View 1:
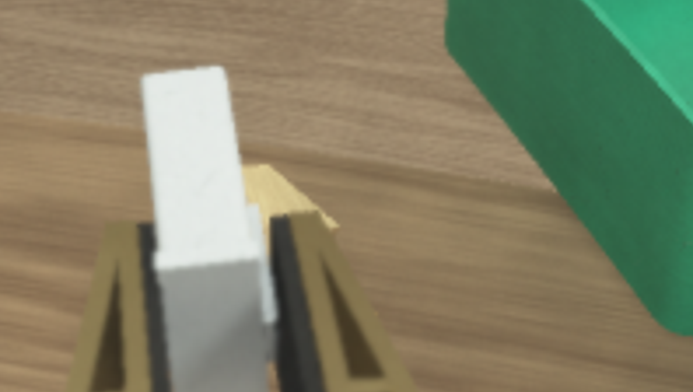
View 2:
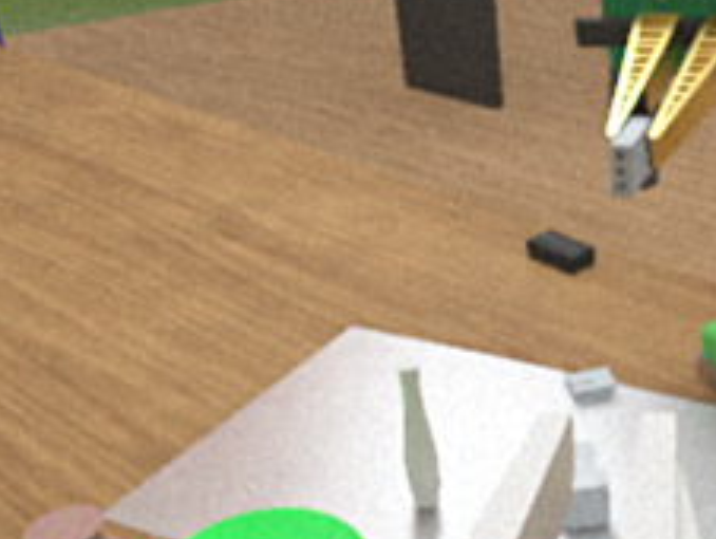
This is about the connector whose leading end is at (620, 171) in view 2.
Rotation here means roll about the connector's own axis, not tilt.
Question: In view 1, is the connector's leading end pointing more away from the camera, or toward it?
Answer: away
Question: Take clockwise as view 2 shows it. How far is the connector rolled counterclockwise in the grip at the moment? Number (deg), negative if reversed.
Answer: -4
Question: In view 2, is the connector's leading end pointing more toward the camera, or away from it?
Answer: toward
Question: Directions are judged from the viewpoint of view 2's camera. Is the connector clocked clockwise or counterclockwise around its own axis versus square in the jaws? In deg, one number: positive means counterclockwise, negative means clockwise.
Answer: -4
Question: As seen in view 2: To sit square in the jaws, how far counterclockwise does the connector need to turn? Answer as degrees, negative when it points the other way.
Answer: 4
